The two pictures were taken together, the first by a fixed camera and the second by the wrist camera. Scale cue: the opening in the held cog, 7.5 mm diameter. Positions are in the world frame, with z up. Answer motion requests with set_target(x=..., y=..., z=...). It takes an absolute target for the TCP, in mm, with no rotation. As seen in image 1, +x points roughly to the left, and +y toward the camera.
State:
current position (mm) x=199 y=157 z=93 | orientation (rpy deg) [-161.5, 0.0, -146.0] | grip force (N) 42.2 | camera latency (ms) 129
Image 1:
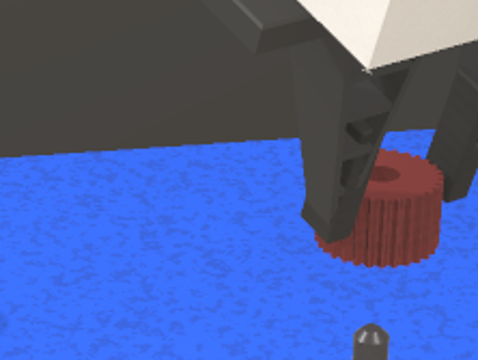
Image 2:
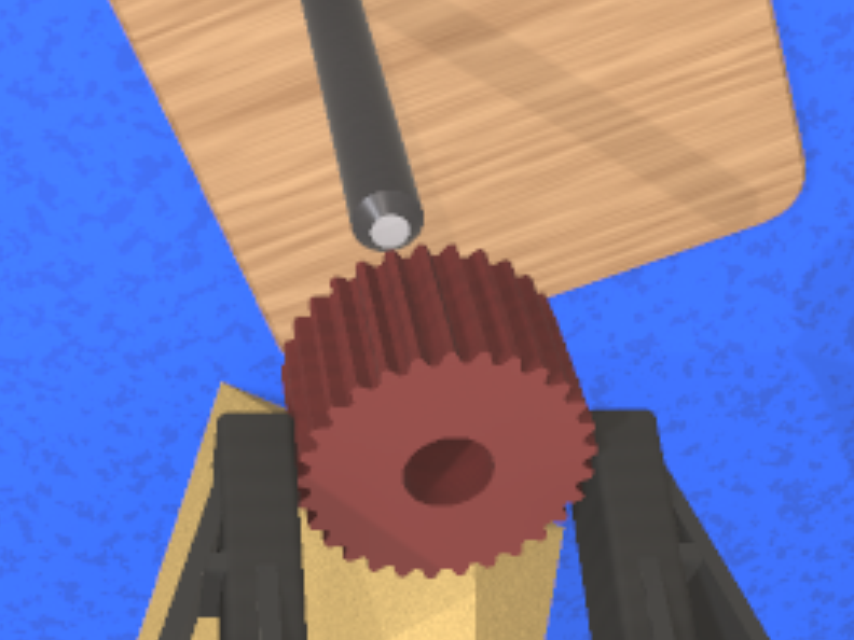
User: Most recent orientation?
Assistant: [-161.5, 0.0, -146.0]
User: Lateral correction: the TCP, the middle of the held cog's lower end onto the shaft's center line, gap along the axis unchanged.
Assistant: set_target(x=199, y=157, z=93)
